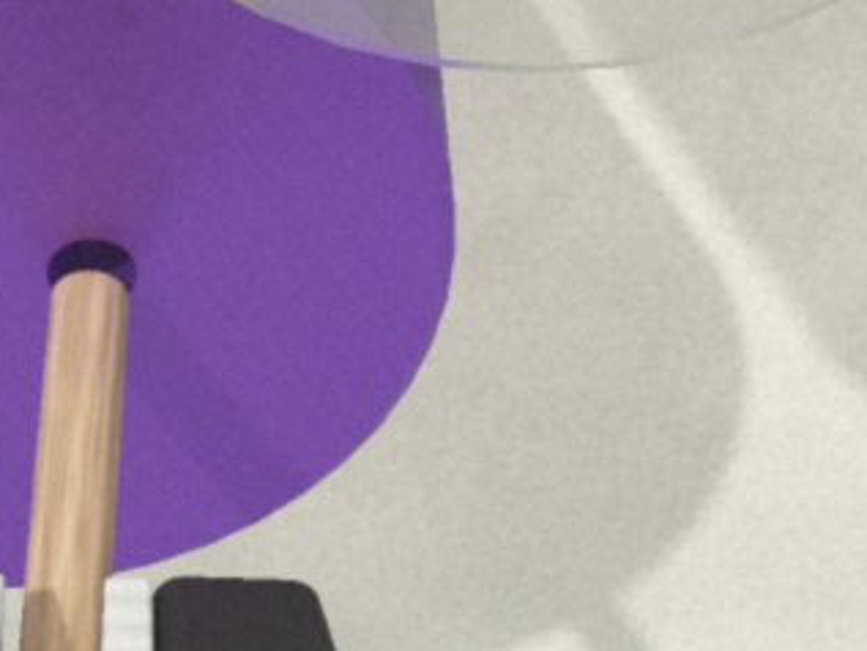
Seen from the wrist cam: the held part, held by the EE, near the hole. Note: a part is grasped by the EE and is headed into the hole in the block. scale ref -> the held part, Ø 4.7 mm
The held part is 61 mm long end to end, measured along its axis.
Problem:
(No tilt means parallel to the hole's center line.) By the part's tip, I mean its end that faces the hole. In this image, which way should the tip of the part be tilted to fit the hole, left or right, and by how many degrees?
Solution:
Left, 2.0 degrees
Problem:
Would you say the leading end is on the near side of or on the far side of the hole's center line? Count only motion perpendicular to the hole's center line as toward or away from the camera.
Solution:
Far side
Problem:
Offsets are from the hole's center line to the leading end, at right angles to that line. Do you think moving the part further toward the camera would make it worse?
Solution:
No
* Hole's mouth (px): (92, 273)
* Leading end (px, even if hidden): (90, 295)
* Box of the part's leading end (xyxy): [58, 272, 122, 319]
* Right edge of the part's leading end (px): (122, 297)
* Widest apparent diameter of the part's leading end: 64 px
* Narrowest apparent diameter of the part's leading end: 47 px
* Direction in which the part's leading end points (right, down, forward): [0.03, -0.71, 0.71]
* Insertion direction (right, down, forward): [0.00, -0.71, 0.70]
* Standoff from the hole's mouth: 1.1 mm
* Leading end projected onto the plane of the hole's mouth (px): (90, 283)
